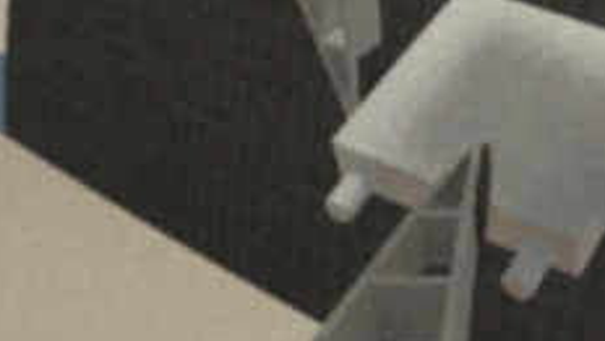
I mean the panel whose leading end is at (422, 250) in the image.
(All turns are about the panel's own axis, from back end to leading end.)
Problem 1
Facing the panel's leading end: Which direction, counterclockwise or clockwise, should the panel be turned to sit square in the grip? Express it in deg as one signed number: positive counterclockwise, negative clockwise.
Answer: 6
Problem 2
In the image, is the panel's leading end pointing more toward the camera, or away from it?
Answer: Toward
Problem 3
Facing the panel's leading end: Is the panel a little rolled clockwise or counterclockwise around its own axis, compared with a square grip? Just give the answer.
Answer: Clockwise
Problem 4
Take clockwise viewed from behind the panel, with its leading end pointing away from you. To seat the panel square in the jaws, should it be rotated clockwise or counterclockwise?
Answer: Clockwise
